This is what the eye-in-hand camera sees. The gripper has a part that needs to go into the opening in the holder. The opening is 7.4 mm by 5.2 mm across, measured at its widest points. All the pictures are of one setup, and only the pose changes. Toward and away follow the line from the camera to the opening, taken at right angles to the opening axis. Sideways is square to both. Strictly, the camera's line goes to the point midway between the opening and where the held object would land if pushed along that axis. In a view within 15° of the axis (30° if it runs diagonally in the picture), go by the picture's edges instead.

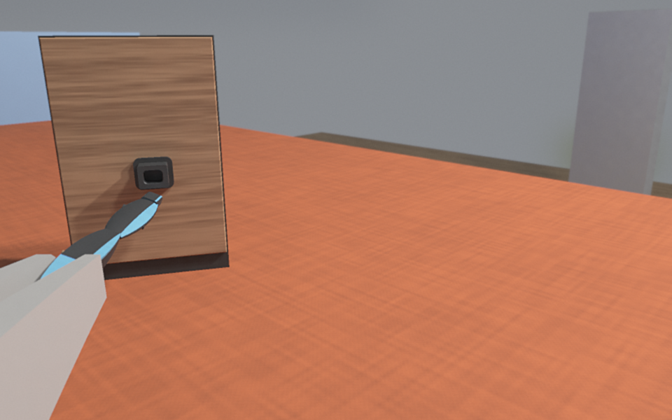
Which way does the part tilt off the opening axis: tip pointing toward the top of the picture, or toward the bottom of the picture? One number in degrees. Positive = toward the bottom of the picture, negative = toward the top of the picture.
-1
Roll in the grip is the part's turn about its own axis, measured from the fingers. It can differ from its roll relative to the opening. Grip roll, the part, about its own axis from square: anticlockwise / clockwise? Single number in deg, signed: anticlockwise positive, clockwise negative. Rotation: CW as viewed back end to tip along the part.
-22
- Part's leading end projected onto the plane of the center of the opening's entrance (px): [155, 197]
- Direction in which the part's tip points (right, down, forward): [0.01, -0.30, 0.95]

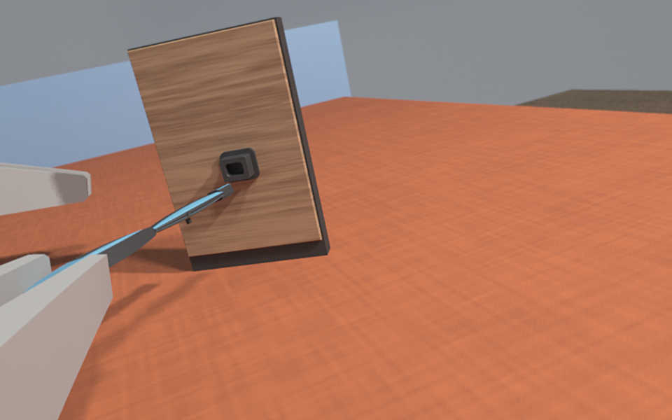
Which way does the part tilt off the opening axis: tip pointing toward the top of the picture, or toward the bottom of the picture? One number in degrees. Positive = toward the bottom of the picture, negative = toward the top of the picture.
-3
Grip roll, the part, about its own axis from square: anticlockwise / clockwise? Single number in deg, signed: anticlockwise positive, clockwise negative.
24
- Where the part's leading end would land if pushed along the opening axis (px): [237, 181]
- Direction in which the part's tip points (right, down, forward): [0.41, -0.35, 0.84]

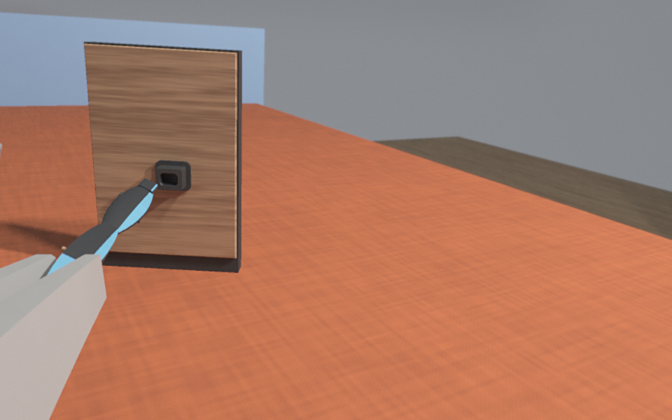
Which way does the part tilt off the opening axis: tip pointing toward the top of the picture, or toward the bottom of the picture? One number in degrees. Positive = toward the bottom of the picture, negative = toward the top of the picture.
-4
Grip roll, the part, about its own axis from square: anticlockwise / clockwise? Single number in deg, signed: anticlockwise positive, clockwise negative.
-32
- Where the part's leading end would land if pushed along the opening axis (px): [161, 175]
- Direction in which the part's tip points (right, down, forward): [-0.01, -0.38, 0.93]

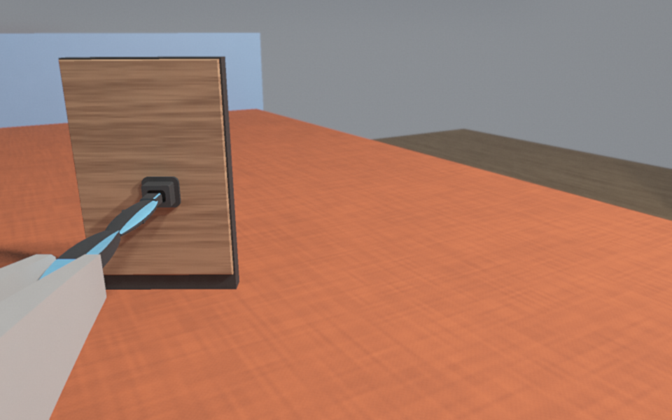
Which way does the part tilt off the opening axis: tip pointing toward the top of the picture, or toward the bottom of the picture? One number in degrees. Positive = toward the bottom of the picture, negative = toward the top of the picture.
0
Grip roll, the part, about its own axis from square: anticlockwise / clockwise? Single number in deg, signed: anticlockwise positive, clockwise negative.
0
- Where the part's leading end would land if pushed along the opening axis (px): [156, 196]
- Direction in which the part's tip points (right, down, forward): [0.01, -0.30, 0.95]

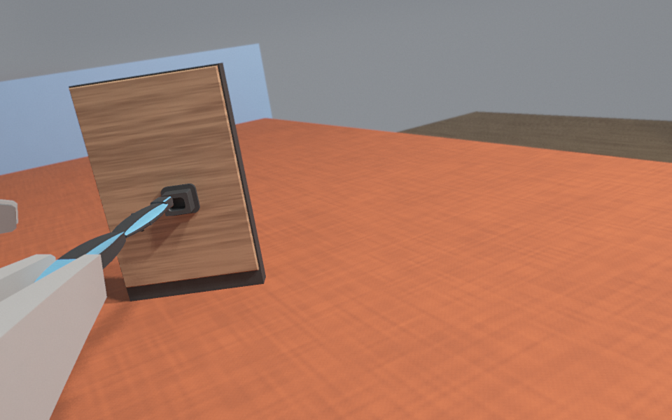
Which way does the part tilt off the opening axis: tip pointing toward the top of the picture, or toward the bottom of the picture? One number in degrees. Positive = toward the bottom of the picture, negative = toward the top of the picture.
1
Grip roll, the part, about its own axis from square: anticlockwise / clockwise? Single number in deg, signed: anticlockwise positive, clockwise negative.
3
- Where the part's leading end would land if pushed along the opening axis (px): [174, 193]
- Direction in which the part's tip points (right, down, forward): [0.07, -0.28, 0.96]

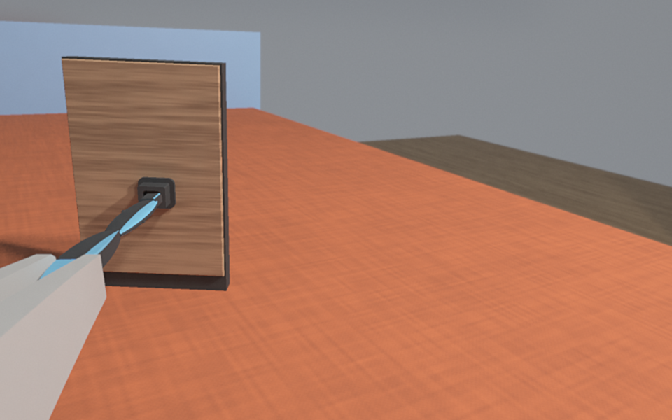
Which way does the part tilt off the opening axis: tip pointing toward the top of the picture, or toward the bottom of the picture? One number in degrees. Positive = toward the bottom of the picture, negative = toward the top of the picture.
0
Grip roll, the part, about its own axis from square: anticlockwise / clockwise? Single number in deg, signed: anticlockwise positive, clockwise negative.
2
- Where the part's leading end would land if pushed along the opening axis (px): [158, 194]
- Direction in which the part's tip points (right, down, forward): [0.01, -0.30, 0.95]

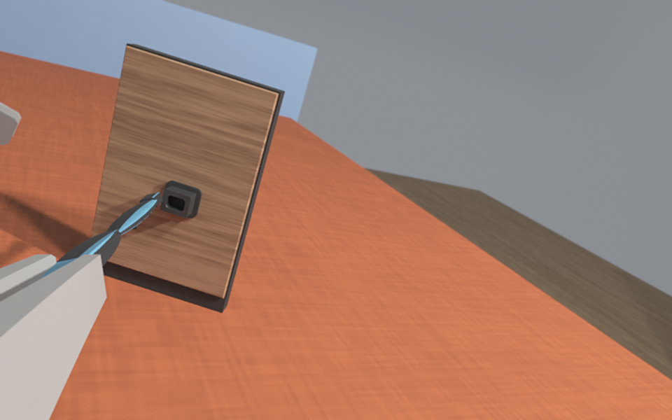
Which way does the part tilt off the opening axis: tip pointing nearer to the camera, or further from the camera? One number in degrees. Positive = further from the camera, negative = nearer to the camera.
3
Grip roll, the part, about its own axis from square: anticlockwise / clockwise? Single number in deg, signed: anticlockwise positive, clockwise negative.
12
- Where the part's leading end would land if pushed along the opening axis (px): [155, 197]
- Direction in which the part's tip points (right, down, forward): [0.01, -0.30, 0.95]

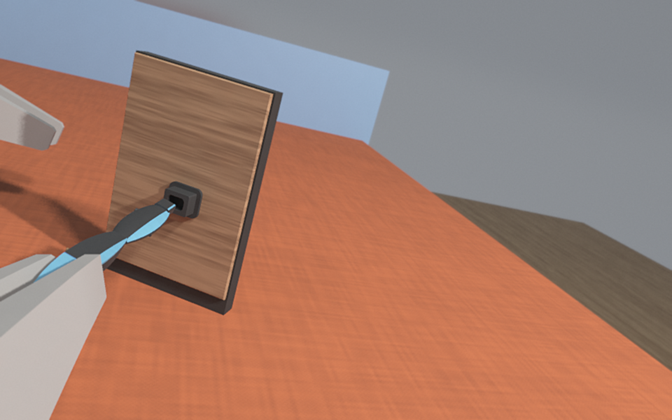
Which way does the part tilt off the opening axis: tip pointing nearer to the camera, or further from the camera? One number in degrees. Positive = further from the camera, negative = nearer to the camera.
9
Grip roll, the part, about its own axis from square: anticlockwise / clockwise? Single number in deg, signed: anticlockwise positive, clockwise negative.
-31
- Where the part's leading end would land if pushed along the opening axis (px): [175, 202]
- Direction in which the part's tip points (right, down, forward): [0.08, -0.26, 0.96]
